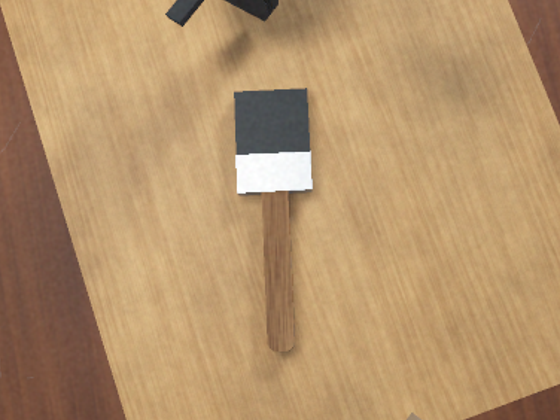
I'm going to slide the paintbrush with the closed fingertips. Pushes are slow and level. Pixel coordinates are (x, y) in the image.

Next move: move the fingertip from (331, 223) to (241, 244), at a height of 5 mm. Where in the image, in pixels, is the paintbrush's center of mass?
(275, 190)

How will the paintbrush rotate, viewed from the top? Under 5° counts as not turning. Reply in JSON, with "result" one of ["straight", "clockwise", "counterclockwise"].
{"result": "clockwise"}
